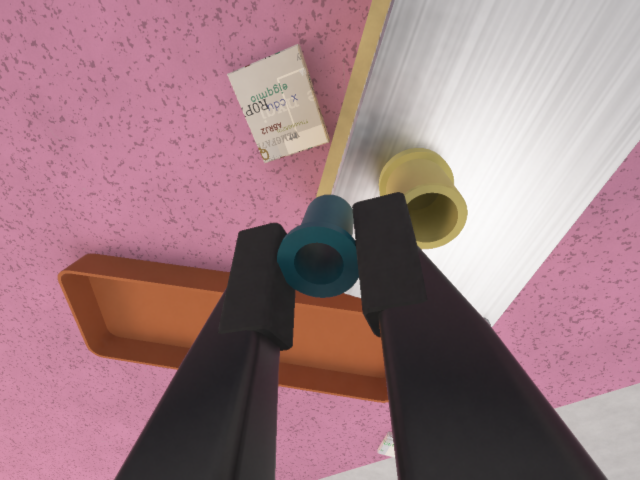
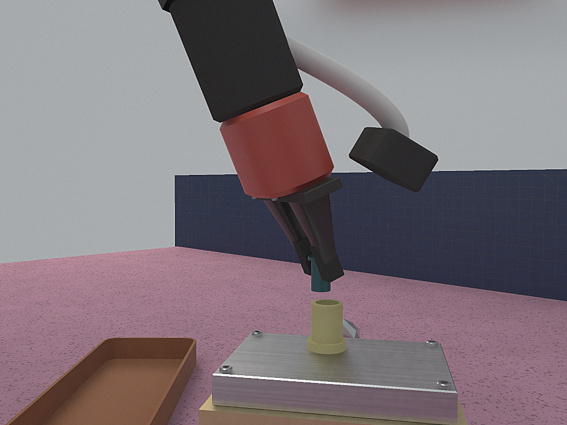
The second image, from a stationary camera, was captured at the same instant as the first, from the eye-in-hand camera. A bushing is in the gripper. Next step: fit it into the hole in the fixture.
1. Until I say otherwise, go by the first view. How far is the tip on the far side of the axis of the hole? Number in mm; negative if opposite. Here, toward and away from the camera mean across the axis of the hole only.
-4

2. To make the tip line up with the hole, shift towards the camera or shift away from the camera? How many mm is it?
away, 4 mm
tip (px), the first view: (329, 217)
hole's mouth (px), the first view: (428, 218)
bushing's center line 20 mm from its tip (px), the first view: (319, 261)
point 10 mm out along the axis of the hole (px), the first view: (437, 238)
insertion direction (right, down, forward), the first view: [0.12, -0.49, 0.86]
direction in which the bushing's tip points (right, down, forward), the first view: [0.13, -0.49, 0.86]
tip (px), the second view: (320, 290)
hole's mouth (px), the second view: (326, 302)
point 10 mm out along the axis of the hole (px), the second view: (327, 285)
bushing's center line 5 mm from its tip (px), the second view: (320, 282)
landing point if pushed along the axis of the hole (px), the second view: (320, 293)
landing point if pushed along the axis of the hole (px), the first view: (330, 213)

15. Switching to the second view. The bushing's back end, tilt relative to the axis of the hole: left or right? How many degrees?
0°

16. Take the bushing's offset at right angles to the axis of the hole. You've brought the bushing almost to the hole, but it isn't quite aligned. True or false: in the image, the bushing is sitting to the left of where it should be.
True

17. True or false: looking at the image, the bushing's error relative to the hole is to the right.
False
